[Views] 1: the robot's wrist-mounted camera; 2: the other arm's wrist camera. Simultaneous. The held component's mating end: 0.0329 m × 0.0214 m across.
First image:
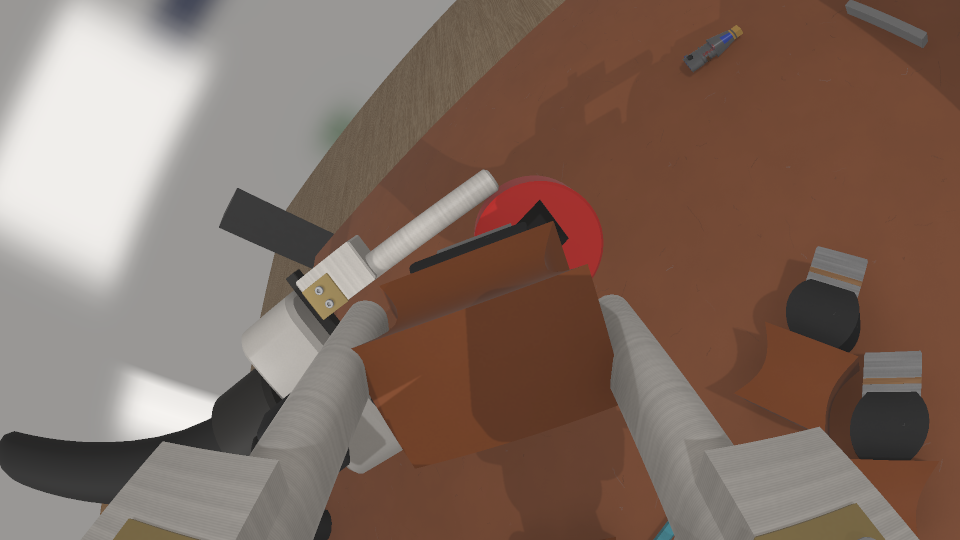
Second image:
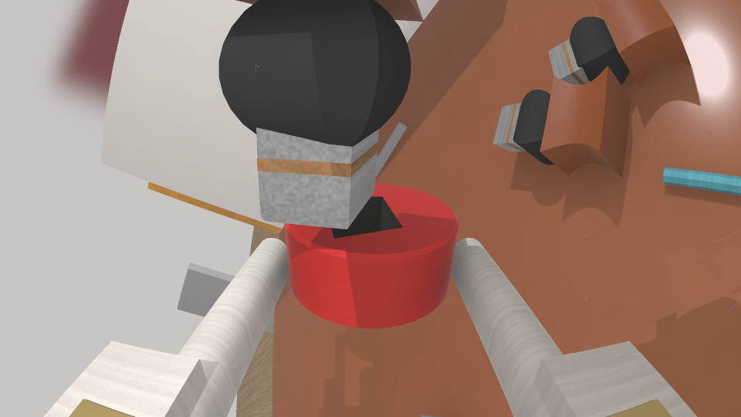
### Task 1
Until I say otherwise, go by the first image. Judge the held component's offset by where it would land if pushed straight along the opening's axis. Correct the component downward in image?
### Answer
No
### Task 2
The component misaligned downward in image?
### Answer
Yes
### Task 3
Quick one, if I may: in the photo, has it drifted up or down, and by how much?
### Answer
Down, 4.2 mm
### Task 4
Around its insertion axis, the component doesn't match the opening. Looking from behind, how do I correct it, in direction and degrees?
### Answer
Counter-clockwise by 27°
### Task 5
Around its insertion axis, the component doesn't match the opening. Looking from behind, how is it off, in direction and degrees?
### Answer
Clockwise by 27°
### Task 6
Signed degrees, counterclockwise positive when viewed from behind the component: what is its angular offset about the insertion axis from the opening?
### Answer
-27
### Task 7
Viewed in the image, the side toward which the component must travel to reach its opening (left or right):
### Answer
Right
